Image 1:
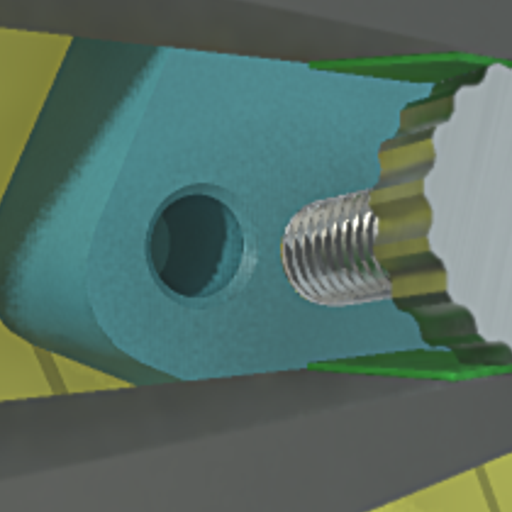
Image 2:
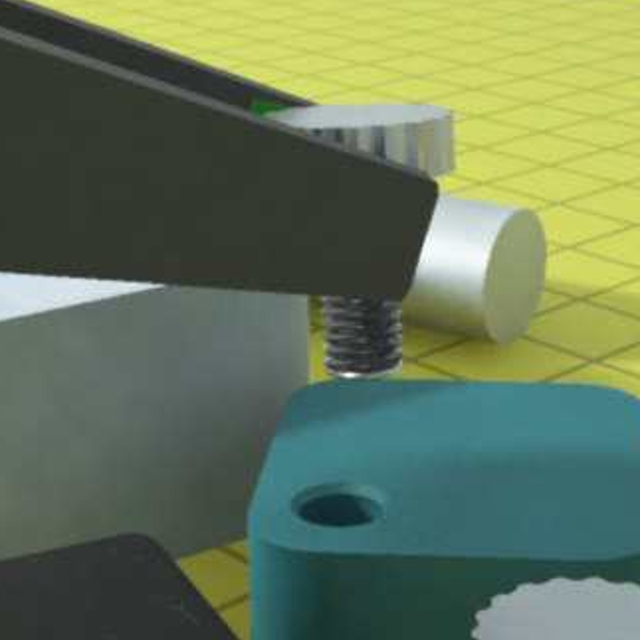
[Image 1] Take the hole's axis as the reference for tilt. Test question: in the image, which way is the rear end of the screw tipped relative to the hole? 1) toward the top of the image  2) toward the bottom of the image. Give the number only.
1

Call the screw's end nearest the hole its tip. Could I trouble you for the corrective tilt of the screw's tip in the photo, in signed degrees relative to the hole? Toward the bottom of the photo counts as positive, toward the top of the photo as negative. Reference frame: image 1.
-7°

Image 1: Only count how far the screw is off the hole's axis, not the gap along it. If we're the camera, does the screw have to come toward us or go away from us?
toward us
